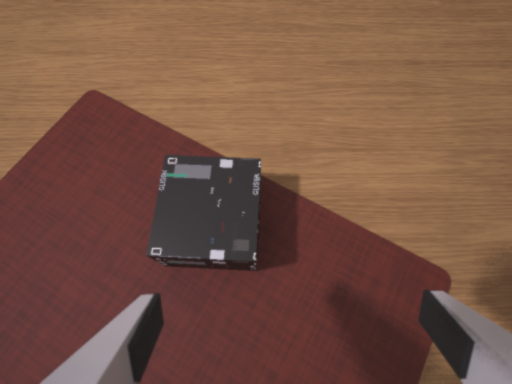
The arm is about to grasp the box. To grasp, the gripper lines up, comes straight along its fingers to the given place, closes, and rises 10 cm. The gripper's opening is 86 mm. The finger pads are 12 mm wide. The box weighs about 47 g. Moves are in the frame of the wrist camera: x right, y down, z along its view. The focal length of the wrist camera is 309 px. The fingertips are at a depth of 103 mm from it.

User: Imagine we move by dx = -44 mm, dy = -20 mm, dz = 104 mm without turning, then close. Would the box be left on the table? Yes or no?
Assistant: No
